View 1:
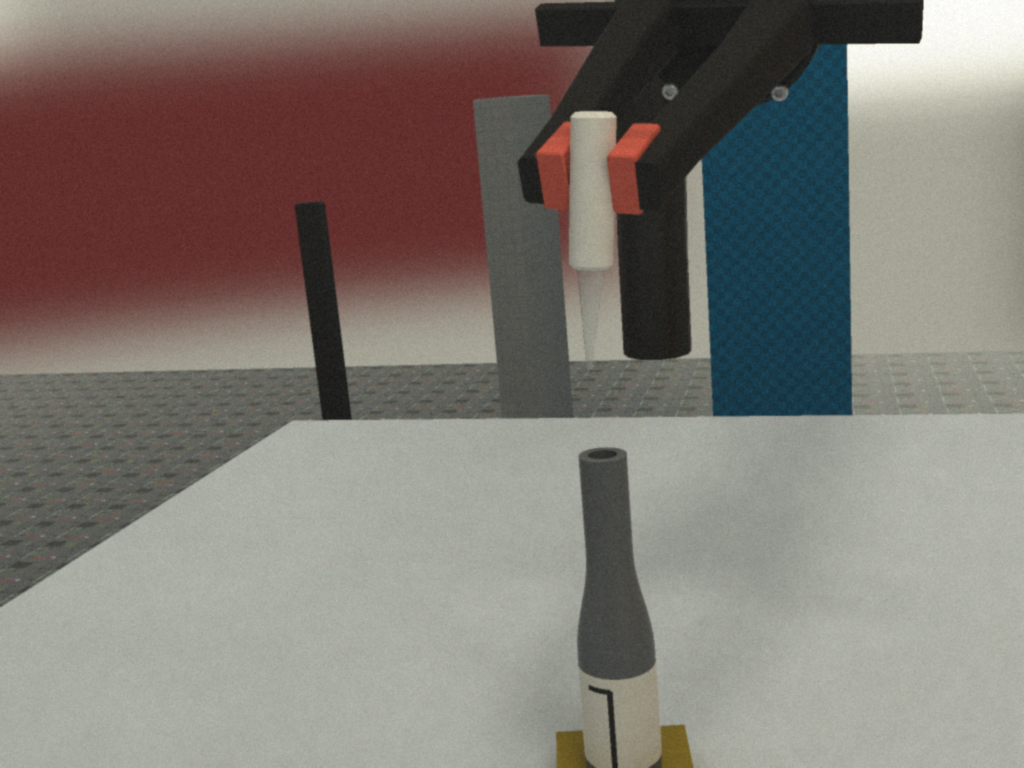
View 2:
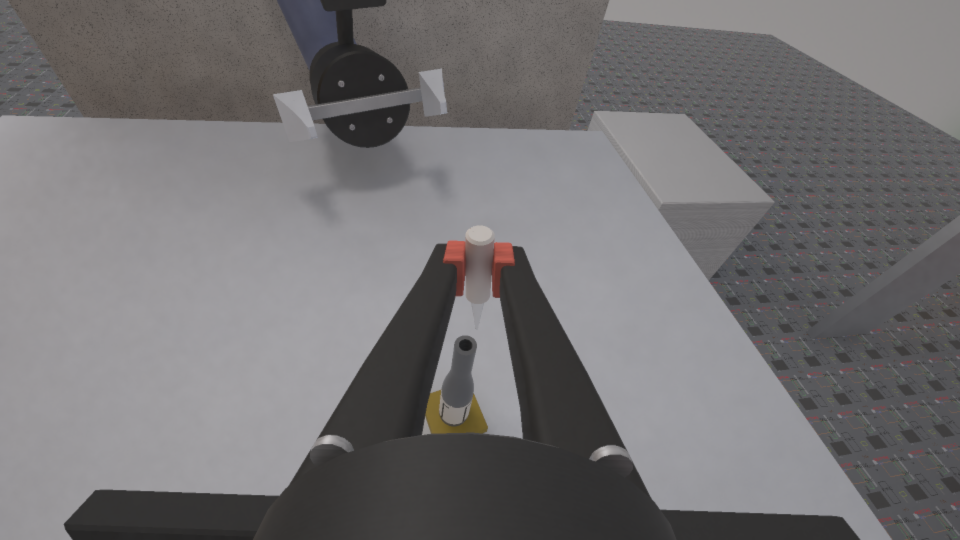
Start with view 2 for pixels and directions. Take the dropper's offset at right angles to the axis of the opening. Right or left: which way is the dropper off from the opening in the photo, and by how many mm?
Right, 3.7 mm
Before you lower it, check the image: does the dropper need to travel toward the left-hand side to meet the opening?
Yes
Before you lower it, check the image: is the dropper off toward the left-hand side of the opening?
No
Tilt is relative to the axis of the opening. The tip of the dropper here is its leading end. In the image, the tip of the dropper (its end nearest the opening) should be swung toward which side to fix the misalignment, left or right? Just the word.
left
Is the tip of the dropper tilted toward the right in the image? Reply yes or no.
yes
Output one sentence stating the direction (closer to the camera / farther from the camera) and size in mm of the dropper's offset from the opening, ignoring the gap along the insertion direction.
The dropper is 2.9 mm closer to the camera.
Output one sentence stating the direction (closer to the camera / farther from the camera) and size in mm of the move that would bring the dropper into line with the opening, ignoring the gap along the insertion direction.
Move it 2.9 mm farther from the camera.
